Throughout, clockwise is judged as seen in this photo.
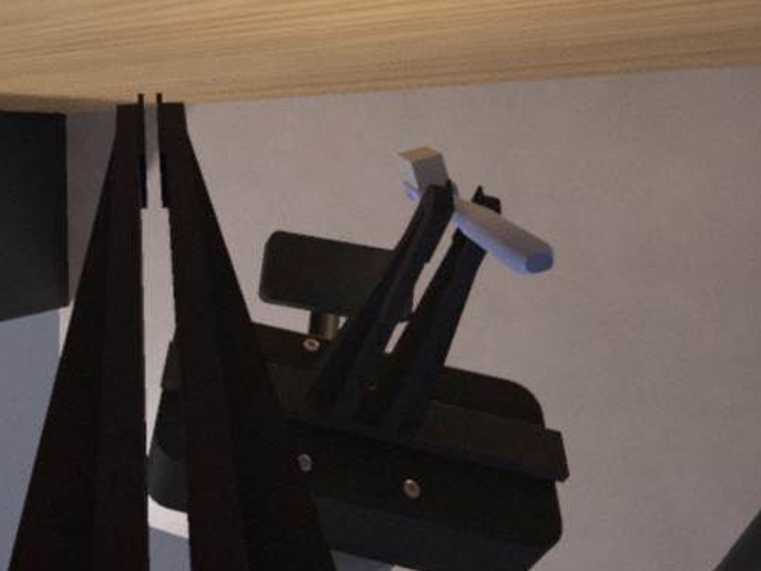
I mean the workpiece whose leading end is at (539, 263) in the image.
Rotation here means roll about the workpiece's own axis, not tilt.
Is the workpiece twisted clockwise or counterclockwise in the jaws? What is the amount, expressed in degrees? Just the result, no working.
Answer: 29 deg counterclockwise
